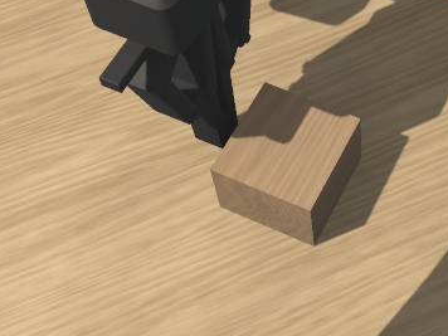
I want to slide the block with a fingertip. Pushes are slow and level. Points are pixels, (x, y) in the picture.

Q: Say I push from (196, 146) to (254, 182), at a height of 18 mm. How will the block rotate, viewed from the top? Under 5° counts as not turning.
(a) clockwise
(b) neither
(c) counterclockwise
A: c
